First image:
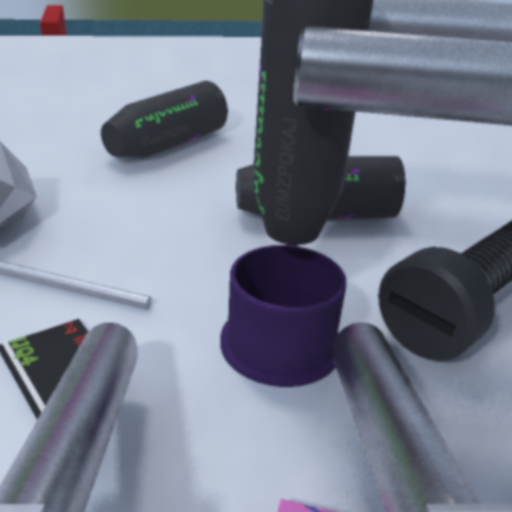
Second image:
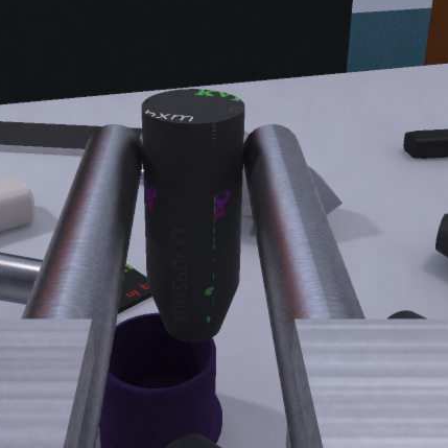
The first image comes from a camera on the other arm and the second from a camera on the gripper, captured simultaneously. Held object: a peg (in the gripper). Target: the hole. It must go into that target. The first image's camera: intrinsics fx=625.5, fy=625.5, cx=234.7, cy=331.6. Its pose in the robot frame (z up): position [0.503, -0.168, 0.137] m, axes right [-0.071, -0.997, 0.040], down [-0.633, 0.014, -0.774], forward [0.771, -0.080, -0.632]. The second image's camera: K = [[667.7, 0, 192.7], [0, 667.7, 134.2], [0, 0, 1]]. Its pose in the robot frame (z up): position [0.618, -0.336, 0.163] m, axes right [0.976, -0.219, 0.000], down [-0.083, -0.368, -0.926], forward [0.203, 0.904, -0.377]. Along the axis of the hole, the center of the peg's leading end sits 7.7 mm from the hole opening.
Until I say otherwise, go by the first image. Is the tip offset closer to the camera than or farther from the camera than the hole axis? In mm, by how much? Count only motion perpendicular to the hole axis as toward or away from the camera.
Farther, 9.5 mm
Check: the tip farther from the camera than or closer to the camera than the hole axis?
Farther
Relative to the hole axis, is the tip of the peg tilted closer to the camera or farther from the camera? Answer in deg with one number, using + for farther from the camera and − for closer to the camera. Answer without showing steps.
0
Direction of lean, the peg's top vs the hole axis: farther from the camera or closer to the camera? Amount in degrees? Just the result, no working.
0°
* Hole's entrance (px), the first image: x=288, y=274
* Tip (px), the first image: x=292, y=231
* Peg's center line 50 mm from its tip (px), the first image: x=314, y=31
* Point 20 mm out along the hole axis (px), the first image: x=295, y=206
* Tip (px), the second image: x=193, y=323
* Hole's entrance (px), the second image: x=156, y=348
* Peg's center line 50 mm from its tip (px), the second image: x=193, y=146
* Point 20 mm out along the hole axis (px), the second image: x=155, y=284
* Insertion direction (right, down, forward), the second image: [0.00, 0.93, 0.38]
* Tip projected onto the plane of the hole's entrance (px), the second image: x=193, y=347
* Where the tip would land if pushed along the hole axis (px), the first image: x=289, y=255
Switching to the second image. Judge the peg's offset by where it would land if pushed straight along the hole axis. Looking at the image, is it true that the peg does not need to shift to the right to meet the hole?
Yes
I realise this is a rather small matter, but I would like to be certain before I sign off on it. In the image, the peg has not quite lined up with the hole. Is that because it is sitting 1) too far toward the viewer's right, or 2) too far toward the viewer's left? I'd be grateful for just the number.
1
